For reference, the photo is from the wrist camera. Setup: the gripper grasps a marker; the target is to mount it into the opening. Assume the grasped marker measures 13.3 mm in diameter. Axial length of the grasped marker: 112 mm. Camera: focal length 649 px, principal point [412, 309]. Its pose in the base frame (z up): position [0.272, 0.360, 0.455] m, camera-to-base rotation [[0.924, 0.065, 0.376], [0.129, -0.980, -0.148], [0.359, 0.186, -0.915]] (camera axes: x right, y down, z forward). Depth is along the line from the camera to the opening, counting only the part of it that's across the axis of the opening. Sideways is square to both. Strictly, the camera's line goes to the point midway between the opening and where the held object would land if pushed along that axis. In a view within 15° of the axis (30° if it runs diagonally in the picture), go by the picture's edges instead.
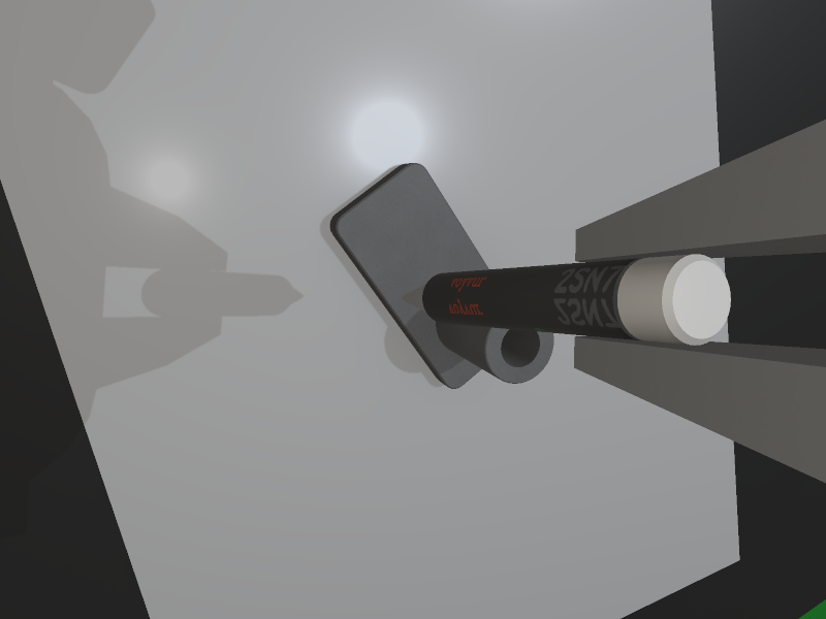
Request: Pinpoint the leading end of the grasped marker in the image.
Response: [404, 297]
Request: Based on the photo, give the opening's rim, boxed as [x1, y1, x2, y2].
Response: [501, 324, 539, 367]
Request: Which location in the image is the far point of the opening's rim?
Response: [537, 353]
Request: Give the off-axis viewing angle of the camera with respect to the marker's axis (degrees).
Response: 23
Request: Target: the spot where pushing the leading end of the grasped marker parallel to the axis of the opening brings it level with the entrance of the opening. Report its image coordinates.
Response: [401, 296]
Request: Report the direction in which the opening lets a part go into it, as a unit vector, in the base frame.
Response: [0.00, 0.00, -1.00]
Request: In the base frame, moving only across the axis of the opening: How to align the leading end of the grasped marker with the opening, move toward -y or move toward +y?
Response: -y
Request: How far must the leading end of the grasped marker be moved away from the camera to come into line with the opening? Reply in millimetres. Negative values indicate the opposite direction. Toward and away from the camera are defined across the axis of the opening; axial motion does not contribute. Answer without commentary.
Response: 46.4
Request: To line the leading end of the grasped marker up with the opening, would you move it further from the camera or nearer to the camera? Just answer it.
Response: Further
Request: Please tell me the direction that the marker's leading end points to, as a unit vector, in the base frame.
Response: [-0.02, -0.17, -0.99]
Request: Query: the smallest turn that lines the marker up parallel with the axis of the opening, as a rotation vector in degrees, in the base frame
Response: [10, -1, 0]
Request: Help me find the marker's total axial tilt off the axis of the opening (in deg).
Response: 10
